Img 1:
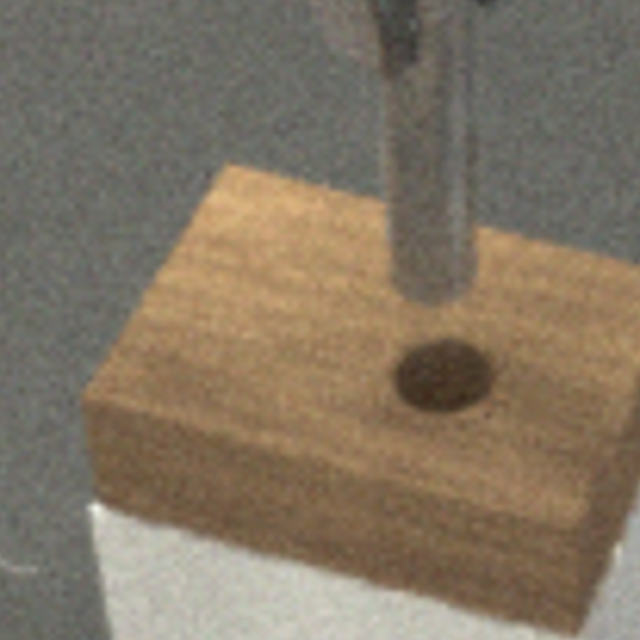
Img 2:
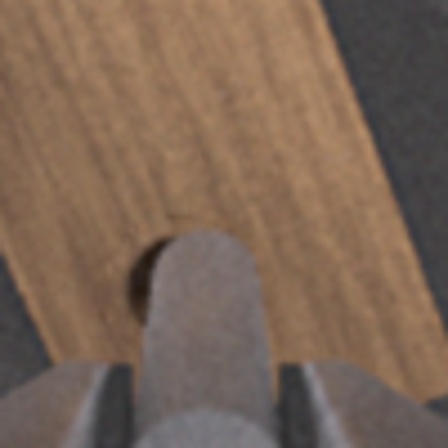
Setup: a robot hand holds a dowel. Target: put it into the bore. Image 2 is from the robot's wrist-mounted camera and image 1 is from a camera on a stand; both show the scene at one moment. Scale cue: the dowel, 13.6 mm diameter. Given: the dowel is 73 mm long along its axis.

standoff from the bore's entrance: 16 mm
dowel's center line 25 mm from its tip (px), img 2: (206, 333)
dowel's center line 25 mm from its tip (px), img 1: (428, 159)

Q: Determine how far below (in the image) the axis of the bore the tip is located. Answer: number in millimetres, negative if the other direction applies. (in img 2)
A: -5

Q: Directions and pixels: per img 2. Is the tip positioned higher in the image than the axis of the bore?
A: yes
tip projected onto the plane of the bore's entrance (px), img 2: (205, 256)
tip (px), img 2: (206, 281)
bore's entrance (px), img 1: (443, 372)
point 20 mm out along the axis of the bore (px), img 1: (439, 285)

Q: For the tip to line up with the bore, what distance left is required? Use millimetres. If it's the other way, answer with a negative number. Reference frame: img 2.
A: 4

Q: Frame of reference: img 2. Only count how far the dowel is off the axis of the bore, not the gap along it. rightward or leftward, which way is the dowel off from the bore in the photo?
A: rightward
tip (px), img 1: (433, 272)
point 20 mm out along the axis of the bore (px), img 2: (178, 327)
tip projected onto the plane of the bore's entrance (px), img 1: (436, 342)
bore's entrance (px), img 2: (180, 292)
